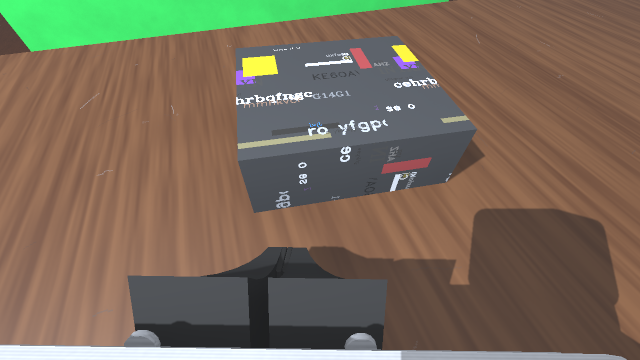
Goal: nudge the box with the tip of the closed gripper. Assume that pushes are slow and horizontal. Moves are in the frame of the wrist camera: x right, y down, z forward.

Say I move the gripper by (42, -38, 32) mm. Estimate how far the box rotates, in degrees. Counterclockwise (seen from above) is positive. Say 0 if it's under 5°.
15

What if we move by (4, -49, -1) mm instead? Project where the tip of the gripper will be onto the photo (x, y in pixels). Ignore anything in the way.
(298, 117)

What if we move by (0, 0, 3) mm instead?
(288, 261)
